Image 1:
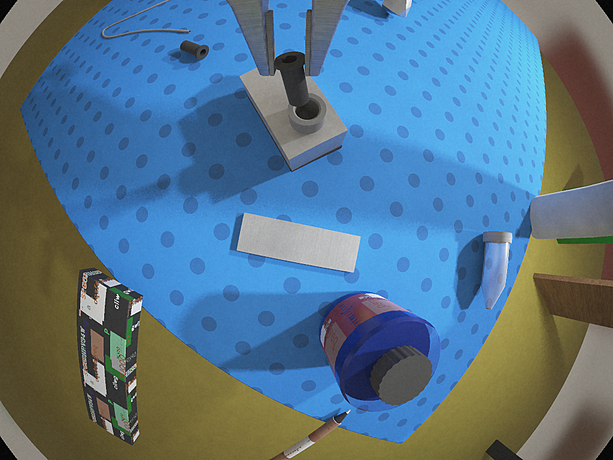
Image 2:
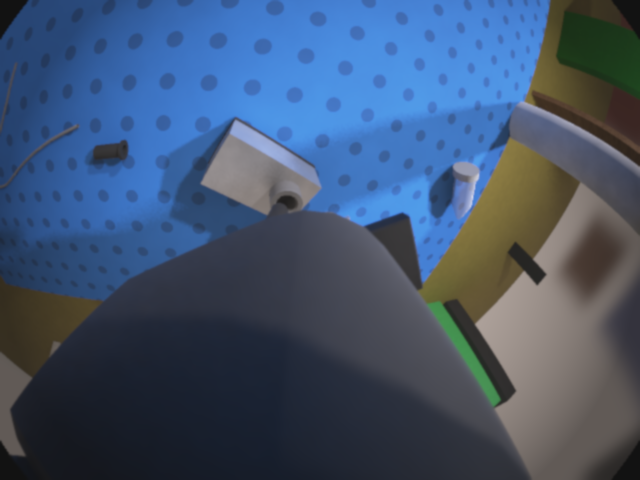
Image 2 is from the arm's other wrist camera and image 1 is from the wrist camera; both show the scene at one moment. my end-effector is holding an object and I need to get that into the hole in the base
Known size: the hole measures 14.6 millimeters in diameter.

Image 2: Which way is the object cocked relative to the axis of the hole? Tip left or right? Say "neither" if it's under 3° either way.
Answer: Right

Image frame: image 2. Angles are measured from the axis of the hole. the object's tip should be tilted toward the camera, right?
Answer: yes

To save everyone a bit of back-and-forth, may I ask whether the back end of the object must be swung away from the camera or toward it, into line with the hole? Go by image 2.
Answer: Away

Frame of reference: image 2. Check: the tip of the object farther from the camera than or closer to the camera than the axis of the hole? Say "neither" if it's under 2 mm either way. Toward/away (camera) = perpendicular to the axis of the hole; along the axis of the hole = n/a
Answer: neither
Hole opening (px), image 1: [307, 108]
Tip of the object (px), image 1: [298, 99]
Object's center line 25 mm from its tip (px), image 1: [290, 64]
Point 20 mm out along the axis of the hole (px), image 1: [307, 90]
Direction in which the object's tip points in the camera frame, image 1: [0.13, 0.28, 0.95]
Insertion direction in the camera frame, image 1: [0.00, -0.03, 1.00]
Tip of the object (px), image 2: [279, 211]
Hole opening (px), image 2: [286, 204]
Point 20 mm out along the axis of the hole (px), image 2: [289, 224]
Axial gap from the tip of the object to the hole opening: 7 mm
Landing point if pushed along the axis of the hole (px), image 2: [278, 204]
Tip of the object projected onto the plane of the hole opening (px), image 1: [299, 105]
